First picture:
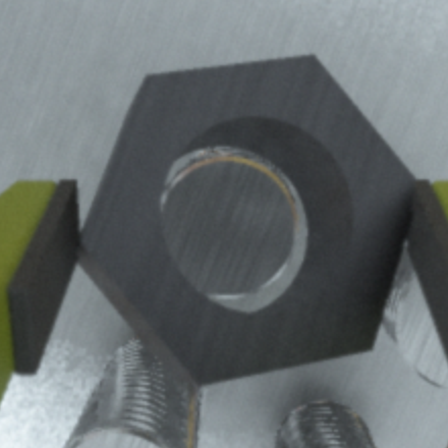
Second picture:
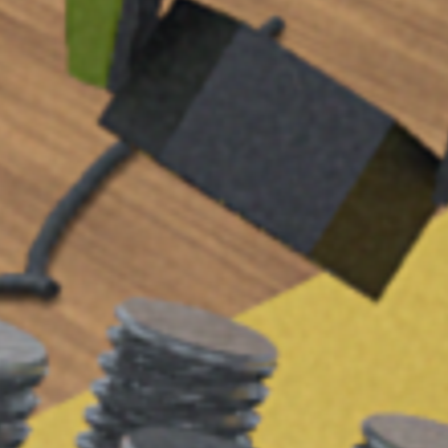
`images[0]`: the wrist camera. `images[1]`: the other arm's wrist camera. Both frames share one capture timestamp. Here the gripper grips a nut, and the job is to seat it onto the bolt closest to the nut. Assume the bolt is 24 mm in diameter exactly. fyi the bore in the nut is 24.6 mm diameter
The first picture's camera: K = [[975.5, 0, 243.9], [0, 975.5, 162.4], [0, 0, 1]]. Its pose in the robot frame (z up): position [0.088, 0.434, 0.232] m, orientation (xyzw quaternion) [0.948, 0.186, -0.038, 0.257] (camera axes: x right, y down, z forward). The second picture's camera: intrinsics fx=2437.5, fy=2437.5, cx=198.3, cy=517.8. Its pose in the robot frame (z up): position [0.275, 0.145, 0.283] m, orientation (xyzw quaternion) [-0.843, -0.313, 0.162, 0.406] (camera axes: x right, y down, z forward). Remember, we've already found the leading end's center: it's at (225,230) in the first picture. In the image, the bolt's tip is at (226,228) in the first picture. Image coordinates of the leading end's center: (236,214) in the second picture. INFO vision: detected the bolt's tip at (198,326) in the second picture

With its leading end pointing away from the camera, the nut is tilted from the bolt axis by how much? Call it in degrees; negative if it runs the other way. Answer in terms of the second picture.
-10.4

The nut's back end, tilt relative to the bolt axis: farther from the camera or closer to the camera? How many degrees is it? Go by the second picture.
10.4° farther

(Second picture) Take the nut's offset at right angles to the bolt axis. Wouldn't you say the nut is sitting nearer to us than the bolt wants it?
No

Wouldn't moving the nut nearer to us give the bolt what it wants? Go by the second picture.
Yes

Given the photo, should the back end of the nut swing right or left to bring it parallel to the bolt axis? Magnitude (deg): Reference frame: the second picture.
15.8° left

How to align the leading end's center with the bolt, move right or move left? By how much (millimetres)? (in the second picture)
0.5 mm left

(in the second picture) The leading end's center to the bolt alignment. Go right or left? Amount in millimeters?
0.5 mm left
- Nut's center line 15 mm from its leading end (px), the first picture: (249,218)
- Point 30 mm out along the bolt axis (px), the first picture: (222,258)
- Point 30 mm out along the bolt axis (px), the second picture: (263,109)
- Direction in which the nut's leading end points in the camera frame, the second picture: [-0.54, 0.84, 0.10]
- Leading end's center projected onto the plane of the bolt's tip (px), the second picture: (202,324)
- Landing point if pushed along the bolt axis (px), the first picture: (227,217)

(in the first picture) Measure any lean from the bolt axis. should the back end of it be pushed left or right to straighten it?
left

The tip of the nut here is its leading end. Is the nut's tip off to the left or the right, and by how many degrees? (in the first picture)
The left, 13.1°
